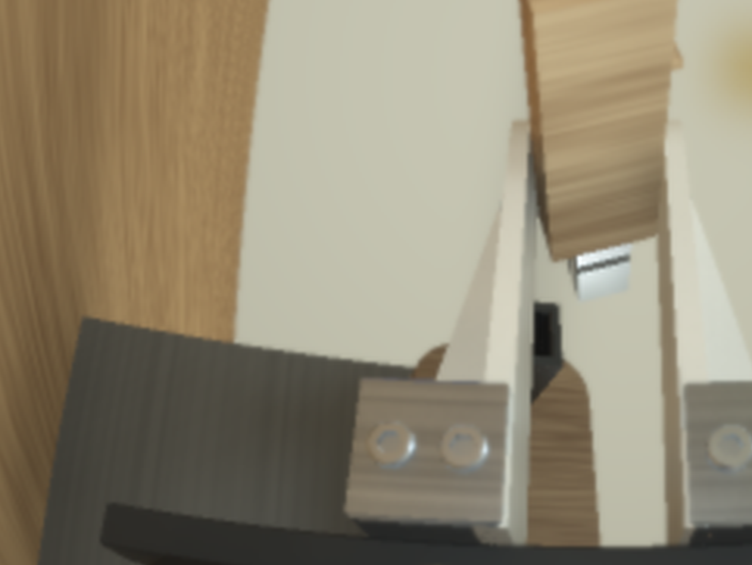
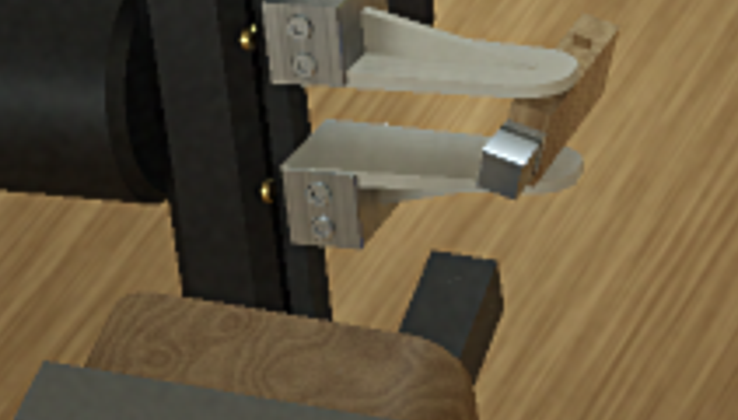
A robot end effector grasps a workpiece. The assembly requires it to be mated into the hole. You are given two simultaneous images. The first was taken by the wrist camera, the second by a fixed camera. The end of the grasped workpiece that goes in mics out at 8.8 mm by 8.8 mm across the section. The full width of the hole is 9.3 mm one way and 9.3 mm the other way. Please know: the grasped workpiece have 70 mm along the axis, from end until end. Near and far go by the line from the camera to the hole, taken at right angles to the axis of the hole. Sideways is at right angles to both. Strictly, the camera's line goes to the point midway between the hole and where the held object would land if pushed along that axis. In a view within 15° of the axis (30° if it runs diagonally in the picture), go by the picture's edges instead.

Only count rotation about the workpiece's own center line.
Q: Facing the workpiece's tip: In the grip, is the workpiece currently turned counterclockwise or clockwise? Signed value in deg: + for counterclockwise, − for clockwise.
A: -16

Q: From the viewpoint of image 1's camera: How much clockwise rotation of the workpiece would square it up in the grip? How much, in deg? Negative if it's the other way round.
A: 16

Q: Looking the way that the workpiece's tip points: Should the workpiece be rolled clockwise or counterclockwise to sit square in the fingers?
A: Clockwise
